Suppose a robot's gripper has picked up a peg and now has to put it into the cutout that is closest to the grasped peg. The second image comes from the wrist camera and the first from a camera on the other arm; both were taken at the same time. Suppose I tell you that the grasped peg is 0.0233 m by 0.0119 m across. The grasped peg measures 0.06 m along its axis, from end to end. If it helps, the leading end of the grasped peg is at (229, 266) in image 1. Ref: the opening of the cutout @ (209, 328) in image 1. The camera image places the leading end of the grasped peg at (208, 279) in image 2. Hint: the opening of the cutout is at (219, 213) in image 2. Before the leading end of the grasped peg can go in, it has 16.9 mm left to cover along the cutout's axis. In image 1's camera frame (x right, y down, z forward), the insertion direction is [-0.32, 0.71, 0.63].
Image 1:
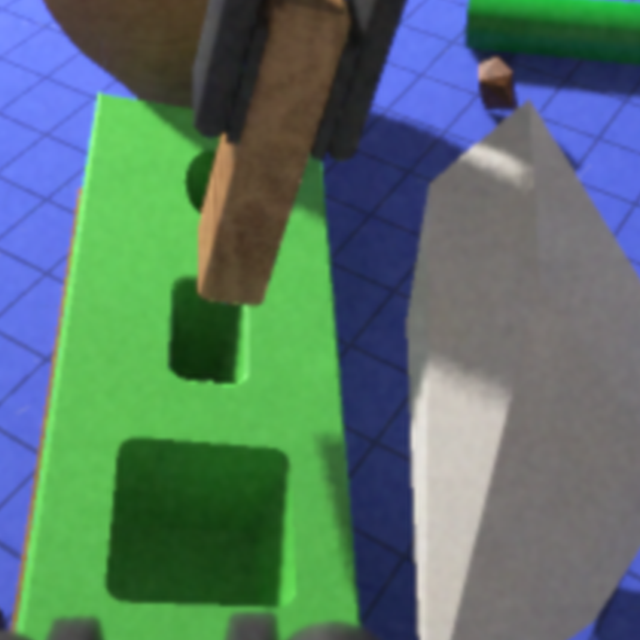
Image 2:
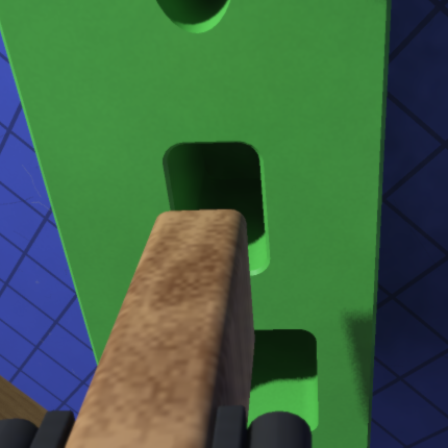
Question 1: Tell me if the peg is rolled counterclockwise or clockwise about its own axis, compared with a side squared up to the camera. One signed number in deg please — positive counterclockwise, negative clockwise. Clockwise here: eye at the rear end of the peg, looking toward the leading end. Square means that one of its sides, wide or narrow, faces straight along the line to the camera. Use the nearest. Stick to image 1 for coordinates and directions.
+11
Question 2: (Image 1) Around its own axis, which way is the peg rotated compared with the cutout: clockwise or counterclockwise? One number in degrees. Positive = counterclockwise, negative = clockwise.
0
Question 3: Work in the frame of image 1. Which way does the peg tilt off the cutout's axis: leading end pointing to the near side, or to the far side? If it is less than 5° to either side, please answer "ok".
Near side
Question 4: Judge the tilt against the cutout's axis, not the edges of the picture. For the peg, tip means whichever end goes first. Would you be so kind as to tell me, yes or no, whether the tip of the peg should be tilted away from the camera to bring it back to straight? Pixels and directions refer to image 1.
Yes
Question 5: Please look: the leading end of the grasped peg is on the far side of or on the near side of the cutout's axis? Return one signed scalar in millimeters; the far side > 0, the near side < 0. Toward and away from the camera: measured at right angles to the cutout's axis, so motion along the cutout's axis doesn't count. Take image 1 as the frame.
+1
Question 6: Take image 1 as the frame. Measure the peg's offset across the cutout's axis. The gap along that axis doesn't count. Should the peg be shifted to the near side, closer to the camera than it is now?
Yes
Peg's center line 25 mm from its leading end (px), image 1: (259, 158)
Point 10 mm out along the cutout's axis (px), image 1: (219, 295)
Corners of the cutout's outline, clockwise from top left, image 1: (175, 275), (245, 284), (245, 384), (169, 377)
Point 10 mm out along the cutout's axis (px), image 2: (211, 253)
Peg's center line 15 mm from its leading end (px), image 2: (192, 354)
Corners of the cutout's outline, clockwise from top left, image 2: (163, 146), (258, 143), (267, 272), (184, 274)
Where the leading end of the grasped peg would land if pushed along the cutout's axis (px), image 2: (221, 208)
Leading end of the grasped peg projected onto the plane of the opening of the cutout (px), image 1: (211, 324)
